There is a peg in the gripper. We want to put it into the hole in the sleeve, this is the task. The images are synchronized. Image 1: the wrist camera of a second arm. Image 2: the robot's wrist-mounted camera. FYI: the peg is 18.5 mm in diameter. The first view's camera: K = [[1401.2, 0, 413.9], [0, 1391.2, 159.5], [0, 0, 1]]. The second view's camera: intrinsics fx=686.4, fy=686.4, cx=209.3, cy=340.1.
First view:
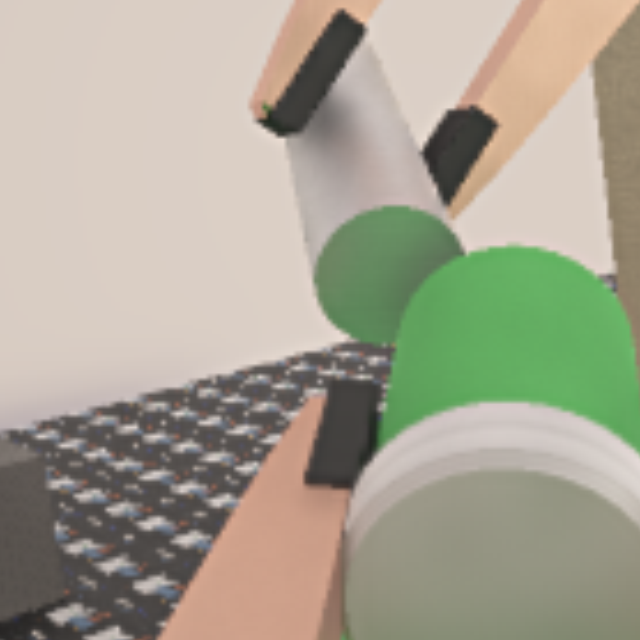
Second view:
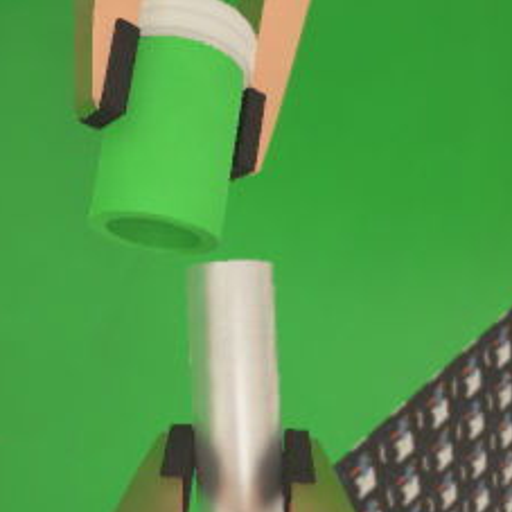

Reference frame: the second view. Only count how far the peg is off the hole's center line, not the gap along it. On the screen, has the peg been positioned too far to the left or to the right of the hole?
It has been positioned too far to the right.
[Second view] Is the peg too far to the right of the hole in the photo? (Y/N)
Y
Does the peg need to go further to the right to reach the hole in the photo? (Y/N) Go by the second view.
N
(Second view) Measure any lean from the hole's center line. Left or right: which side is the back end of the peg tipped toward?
Right
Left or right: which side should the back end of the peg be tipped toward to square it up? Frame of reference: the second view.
Left
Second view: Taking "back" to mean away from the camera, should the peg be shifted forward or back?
forward
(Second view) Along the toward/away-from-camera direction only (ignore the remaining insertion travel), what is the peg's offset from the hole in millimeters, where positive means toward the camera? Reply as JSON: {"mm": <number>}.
{"mm": -1}
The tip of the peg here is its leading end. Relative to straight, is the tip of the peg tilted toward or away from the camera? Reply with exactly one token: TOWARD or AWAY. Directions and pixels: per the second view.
TOWARD
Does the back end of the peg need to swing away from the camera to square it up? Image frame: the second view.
No
